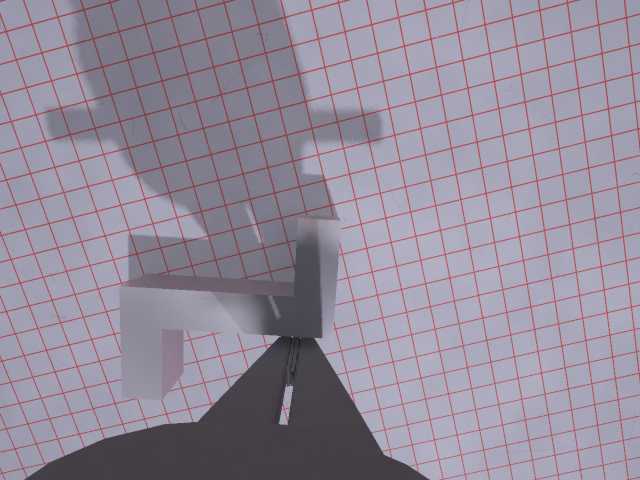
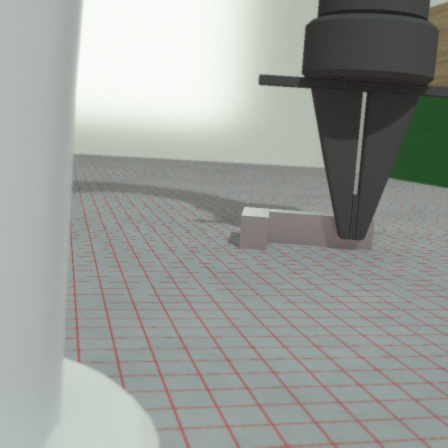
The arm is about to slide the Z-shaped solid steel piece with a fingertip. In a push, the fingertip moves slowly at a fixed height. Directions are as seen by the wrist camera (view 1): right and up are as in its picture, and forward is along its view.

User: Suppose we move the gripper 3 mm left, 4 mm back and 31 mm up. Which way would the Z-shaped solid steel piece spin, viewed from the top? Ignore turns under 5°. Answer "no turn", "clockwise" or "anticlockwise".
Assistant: anticlockwise

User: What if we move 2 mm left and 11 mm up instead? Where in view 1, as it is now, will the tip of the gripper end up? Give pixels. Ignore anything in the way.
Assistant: (292, 317)

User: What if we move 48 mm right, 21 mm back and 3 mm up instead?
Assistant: (421, 351)

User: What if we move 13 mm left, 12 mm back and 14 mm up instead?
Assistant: (262, 317)
